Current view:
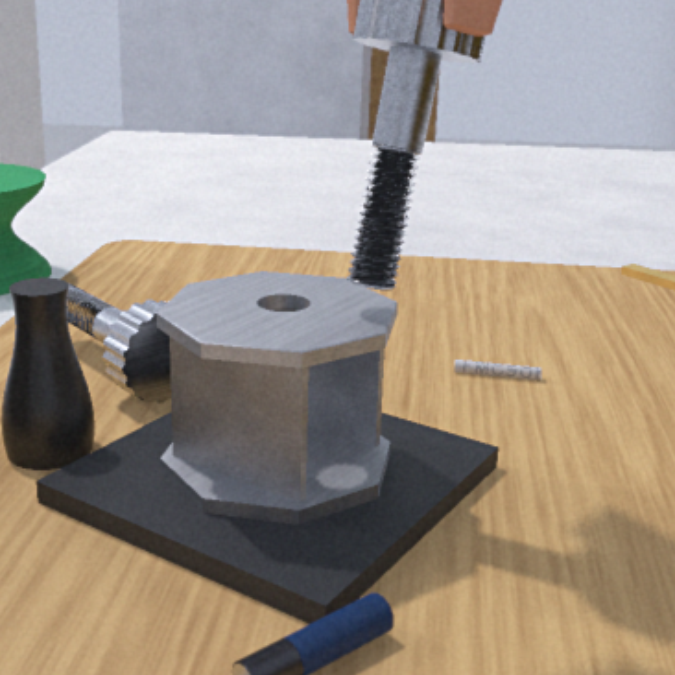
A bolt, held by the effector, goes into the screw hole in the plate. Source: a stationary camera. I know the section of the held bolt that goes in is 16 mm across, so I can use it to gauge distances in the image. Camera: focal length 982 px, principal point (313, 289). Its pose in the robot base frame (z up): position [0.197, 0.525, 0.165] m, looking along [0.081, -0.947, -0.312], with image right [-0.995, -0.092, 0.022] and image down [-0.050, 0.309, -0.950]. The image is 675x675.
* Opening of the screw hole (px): (283, 302)
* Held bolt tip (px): (370, 284)
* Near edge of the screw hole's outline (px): (282, 311)
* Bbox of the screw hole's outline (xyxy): [256, 294, 311, 311]
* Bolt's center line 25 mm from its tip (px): (386, 205)
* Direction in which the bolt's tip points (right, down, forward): [-0.18, 0.97, 0.16]
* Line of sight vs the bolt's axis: 82 deg
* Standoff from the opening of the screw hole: 8.7 mm
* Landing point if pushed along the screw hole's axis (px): (369, 311)
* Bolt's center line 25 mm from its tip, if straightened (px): (373, 206)
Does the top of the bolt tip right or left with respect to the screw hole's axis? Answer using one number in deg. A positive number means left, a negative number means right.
-9
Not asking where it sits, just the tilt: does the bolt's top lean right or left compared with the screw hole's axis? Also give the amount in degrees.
9 deg right
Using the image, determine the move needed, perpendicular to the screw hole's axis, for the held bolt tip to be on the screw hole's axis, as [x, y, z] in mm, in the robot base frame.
[27.4, -4.2, 0.0]
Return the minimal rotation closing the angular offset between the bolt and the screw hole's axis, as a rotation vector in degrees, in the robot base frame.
[-10, 8, 0]
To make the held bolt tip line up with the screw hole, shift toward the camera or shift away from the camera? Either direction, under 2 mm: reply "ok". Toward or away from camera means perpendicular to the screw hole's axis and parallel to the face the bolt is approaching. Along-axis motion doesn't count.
Away
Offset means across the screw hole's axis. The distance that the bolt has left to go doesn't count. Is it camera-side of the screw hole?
Yes.
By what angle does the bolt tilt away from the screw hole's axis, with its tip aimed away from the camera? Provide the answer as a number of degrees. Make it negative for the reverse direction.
-9
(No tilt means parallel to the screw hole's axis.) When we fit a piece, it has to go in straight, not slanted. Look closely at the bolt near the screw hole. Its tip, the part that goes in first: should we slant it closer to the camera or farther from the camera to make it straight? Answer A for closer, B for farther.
B
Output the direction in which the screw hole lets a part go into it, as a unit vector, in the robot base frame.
[0.00, 0.00, -1.00]
